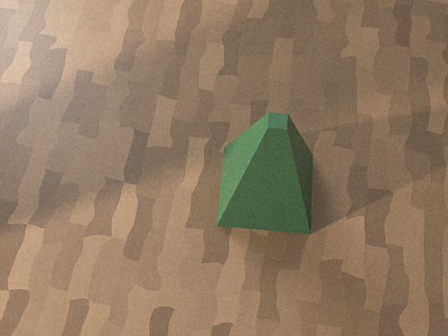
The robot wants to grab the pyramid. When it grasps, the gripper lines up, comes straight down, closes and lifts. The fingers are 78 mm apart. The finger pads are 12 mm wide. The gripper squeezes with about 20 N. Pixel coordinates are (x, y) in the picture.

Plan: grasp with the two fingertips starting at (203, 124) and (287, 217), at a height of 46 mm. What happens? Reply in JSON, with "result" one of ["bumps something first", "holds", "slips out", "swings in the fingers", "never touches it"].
{"result": "slips out"}
